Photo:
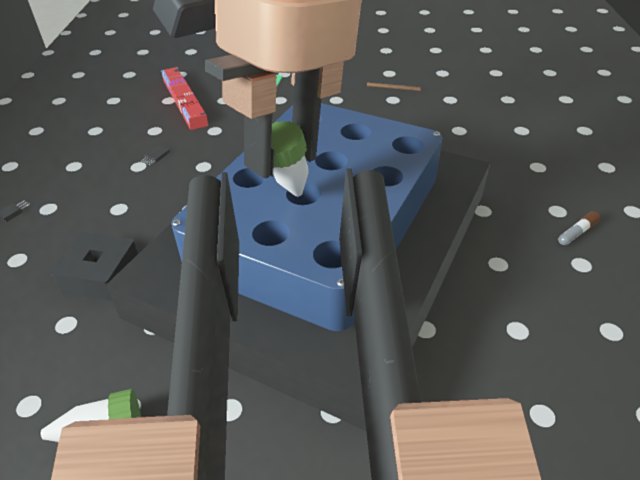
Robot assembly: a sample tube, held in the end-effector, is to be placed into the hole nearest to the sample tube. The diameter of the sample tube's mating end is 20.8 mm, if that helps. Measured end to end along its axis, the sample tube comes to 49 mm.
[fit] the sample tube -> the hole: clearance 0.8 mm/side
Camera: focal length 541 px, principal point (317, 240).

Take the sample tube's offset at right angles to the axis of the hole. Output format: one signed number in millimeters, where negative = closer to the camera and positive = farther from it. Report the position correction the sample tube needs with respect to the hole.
2.6

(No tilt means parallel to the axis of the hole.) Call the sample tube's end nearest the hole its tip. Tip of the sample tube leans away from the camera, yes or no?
Yes

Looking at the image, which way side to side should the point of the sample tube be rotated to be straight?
Left

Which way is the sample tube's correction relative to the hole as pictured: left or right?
Right
